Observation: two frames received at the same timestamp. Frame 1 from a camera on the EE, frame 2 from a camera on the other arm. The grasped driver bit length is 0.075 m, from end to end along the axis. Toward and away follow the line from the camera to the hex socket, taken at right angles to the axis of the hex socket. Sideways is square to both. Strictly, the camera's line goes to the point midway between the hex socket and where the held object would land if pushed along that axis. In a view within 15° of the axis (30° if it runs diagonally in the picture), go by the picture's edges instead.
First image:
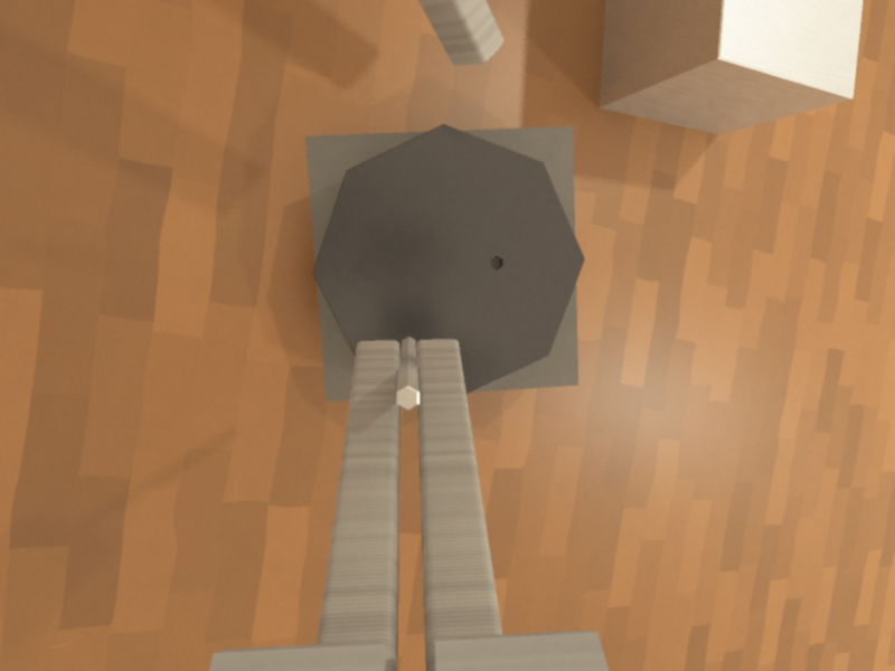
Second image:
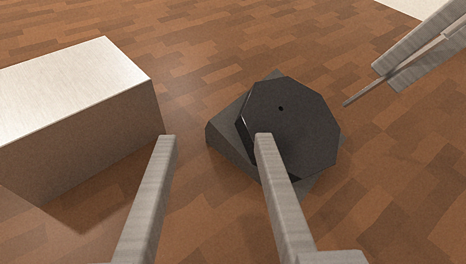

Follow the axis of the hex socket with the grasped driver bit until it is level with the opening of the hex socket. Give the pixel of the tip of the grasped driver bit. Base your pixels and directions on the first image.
[409, 333]
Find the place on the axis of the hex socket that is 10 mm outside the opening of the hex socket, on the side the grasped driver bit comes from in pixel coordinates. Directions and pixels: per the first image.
[500, 262]
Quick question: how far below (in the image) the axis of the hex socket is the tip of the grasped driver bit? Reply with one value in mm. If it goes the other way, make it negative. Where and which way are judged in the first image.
25.6
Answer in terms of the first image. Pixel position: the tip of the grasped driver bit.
[408, 343]
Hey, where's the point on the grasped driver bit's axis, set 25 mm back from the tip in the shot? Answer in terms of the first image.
[408, 356]
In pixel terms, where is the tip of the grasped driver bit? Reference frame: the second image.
[344, 105]
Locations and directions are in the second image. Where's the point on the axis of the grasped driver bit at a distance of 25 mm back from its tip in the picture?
[369, 88]
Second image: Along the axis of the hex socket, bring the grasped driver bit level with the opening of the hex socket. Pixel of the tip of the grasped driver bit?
[320, 121]
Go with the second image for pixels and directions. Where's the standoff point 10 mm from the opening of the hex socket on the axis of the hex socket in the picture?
[286, 102]
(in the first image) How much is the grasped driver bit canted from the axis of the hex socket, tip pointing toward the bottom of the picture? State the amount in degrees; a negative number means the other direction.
0
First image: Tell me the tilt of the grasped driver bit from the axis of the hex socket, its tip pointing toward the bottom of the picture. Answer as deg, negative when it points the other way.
0
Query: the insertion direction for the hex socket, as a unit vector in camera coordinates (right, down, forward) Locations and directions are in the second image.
[-0.31, 0.39, 0.86]
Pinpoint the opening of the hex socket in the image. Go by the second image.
[280, 108]
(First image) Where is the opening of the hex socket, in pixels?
[496, 262]
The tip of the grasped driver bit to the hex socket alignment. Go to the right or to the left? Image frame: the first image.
right
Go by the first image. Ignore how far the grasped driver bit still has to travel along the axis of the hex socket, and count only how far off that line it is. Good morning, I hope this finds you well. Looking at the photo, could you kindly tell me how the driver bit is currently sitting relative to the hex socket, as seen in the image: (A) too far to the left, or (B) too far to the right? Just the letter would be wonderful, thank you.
A
